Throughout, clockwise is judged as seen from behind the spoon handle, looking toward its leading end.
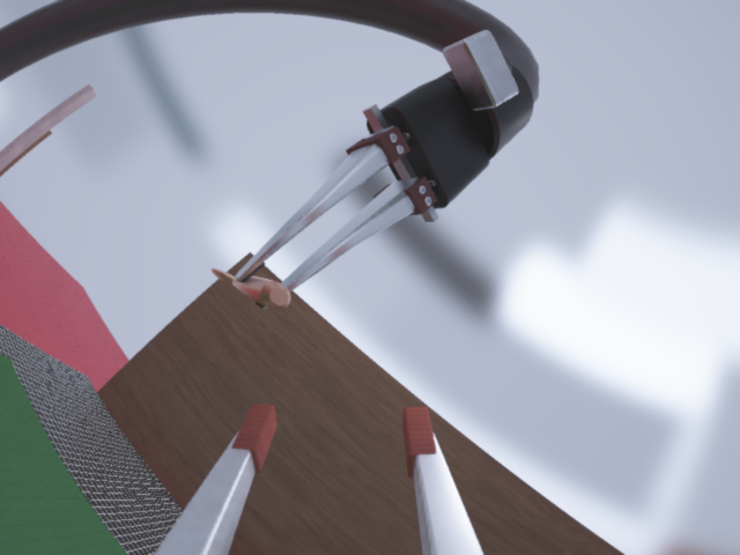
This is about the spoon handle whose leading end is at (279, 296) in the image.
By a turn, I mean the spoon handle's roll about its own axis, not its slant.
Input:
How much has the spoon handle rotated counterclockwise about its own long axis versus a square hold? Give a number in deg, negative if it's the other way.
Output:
-18
